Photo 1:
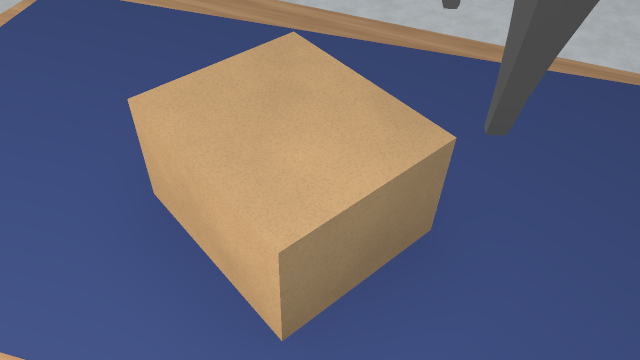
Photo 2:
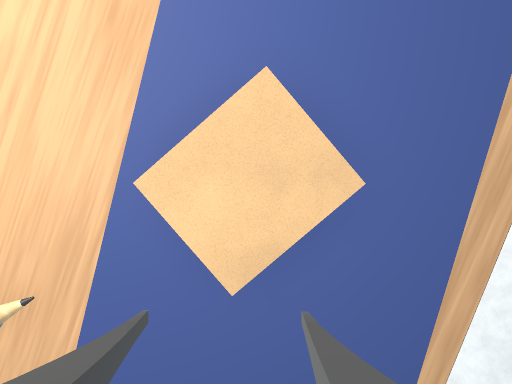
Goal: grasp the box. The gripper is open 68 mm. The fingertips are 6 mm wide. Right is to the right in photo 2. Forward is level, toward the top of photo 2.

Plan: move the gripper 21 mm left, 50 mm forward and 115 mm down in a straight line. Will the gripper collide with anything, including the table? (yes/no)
yes
